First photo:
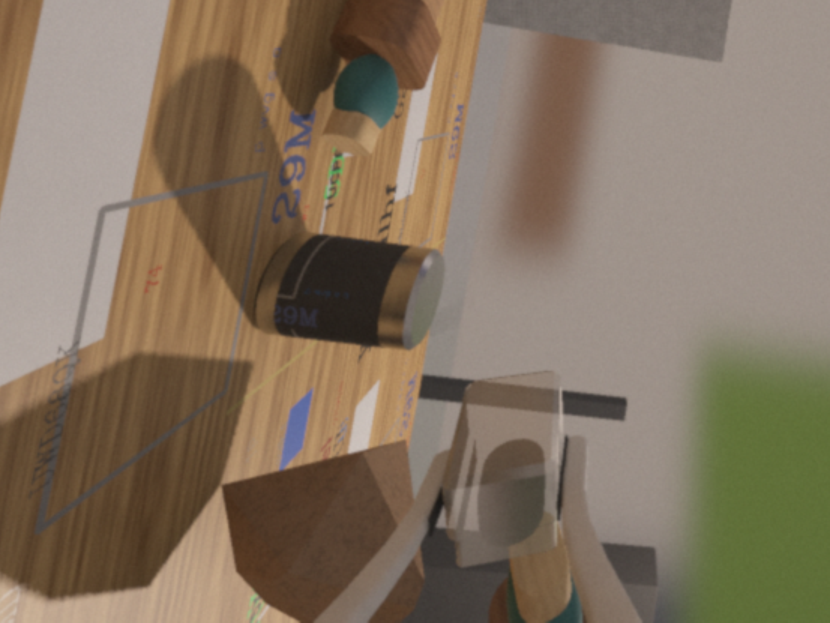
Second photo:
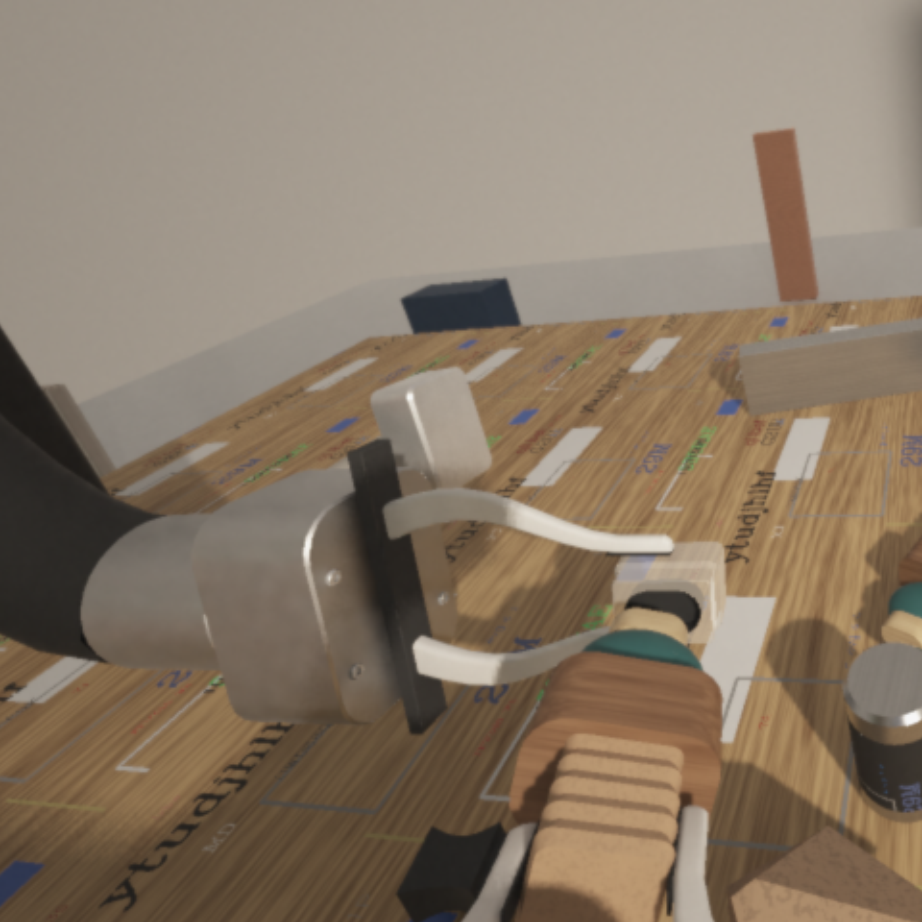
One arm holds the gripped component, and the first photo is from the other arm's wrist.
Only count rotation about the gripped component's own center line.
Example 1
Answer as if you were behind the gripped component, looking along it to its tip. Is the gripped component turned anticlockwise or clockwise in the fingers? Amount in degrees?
16° clockwise

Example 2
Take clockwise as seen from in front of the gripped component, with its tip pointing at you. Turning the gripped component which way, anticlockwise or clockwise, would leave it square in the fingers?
clockwise

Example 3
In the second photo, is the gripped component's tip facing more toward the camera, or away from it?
away
